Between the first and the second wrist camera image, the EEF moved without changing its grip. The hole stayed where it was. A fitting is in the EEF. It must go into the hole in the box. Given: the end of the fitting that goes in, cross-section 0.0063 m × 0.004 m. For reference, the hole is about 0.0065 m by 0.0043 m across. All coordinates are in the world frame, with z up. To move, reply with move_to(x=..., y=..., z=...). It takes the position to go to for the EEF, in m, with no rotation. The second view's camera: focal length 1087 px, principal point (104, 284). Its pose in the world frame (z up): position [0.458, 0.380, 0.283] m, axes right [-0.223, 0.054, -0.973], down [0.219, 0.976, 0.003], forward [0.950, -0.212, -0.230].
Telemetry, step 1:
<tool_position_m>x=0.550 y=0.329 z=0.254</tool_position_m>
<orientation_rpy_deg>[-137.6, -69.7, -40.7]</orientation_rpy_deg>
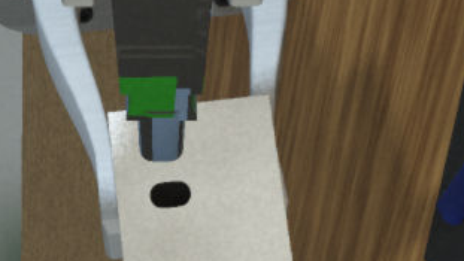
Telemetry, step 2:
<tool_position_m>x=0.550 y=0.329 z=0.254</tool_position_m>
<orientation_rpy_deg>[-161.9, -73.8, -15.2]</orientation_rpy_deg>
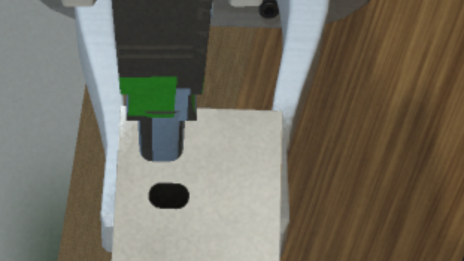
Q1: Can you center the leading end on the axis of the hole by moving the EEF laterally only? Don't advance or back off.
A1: move_to(x=0.550, y=0.331, z=0.253)
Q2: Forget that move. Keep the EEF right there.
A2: move_to(x=0.550, y=0.329, z=0.254)
